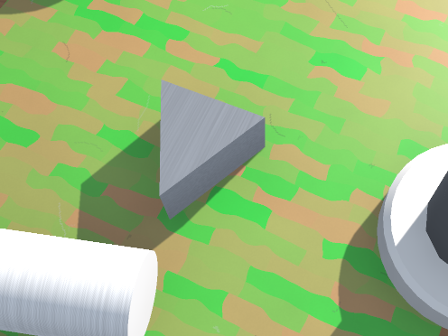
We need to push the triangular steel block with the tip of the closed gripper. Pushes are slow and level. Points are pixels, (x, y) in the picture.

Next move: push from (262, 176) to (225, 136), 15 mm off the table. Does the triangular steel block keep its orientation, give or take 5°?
No.
